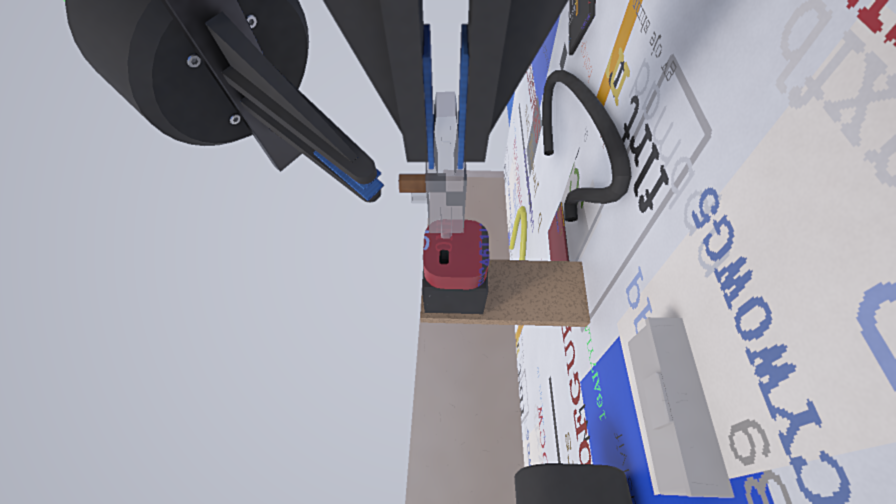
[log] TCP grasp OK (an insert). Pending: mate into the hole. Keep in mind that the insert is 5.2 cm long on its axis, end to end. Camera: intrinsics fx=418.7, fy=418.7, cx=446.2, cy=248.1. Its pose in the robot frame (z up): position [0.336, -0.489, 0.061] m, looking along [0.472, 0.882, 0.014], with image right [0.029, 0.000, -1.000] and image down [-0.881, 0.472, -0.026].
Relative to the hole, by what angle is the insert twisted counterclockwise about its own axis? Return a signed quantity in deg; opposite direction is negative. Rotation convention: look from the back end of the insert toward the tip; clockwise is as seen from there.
+3
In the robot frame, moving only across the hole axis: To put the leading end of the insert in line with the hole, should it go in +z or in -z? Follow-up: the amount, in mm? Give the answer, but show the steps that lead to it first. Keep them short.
Move right ≈ -0.7 mm, along [0.04, 0.00, -1.00]
Move away from the camera ≈ 1.8 mm, along [1.00, 0.00, 0.04]
z: -0.7 × -1.0 + 1.8 × 0.04 = 0.8 mm
So: 0.8 mm +z
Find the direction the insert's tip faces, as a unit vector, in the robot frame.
[0.00, 1.00, 0.00]
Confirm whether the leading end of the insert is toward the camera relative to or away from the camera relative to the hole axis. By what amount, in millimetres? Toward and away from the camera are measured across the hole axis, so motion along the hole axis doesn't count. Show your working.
Tip at [446, 231], hole at [444, 257]
Gap along the axis ≈ 21.8 mm
Pushed straight in, it lands at [446, 261]
Its miss has a component of 4.4 px toward the camera
Scale that way ≈ 2.43 px/mm
Offset = 4.4 / 2.43 = 1.8 mm
So: 1.8 mm toward
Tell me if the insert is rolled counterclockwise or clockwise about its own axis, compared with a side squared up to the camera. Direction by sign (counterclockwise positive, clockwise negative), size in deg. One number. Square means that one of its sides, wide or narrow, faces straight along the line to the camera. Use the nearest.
+1
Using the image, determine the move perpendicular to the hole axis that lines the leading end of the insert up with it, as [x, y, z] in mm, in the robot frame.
[1.8, 0.0, 0.8]
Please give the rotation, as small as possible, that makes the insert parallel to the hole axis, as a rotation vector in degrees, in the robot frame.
[0, 0, 0]
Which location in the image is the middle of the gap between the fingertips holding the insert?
[445, 155]
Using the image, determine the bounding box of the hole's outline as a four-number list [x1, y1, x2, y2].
[438, 249, 449, 264]
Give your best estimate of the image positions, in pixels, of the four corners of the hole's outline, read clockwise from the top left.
[439, 249], [449, 249], [448, 264], [438, 264]
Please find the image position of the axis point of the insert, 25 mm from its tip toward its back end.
[446, 183]
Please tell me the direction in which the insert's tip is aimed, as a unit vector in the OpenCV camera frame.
[0.00, 0.47, 0.88]
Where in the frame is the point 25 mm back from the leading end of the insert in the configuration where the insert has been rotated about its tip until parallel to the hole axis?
[446, 183]
